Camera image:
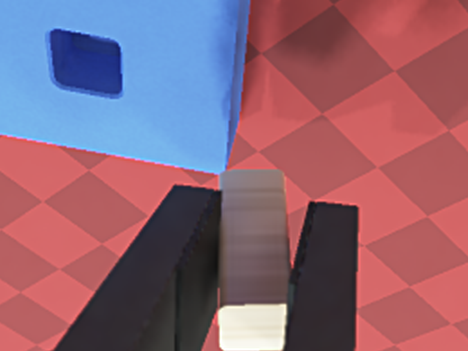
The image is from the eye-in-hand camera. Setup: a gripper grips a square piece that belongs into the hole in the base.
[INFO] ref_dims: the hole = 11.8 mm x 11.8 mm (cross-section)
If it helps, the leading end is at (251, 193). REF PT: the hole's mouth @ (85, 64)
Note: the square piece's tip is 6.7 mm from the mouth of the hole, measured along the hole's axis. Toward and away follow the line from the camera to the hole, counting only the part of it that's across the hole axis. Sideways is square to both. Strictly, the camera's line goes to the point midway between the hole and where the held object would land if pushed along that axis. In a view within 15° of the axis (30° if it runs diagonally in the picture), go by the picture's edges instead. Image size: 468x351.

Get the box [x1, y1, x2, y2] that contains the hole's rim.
[46, 28, 122, 98]
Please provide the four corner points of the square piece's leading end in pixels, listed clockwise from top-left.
(218, 169), (285, 168), (283, 215), (220, 216)
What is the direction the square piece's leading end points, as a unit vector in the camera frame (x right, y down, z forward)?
[-0.07, -0.73, 0.68]
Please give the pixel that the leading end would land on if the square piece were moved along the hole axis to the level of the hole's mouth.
(258, 166)
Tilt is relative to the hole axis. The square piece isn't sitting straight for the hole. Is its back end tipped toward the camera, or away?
Toward
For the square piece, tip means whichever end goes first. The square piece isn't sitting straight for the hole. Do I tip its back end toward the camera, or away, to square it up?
Away
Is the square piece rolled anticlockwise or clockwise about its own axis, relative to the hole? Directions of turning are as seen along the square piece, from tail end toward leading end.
Anticlockwise
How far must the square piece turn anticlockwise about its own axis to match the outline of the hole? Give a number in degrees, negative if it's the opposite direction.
-5
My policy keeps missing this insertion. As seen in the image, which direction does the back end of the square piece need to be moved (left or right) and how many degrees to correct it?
Left, 10 degrees
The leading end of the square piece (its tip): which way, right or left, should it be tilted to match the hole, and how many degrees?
Right, 10°
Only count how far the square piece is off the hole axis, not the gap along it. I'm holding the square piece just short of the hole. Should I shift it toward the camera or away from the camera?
I should shift it toward the camera.
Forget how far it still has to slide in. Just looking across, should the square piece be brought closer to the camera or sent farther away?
closer
